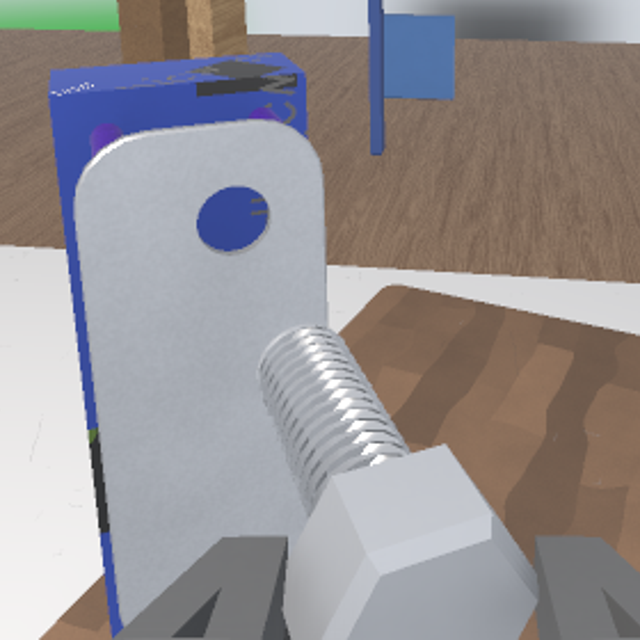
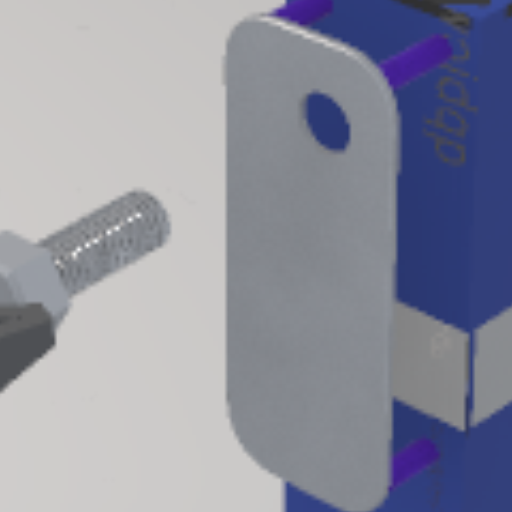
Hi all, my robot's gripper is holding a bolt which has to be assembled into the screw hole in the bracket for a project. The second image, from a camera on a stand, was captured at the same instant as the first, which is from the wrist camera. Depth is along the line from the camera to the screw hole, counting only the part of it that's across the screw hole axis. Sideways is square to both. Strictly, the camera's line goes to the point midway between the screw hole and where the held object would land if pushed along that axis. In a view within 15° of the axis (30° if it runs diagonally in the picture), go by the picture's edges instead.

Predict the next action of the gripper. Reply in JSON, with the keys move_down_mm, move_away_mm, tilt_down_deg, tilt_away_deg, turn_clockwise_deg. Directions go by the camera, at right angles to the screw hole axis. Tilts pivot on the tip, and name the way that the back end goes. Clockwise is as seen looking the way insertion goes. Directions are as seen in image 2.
{"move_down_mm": 0.4, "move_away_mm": -0.1, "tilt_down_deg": 0, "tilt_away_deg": 0, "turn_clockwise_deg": 0}

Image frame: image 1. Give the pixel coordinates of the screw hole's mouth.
(234, 221)

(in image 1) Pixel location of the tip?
(301, 364)

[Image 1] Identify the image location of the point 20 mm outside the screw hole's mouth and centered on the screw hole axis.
(262, 279)

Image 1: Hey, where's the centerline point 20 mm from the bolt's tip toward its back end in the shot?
(364, 492)

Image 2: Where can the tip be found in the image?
(148, 217)

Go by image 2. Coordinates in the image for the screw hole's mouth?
(323, 124)

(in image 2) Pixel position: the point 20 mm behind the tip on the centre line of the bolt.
(58, 267)

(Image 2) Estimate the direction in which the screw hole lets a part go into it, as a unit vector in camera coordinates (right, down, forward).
[0.75, -0.37, 0.54]

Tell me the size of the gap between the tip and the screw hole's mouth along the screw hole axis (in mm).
40.7

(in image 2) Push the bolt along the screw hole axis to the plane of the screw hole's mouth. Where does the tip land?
(322, 121)

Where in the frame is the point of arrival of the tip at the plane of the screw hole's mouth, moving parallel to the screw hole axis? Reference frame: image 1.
(232, 219)

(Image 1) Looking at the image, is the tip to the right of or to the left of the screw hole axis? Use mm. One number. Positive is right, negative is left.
-0.2
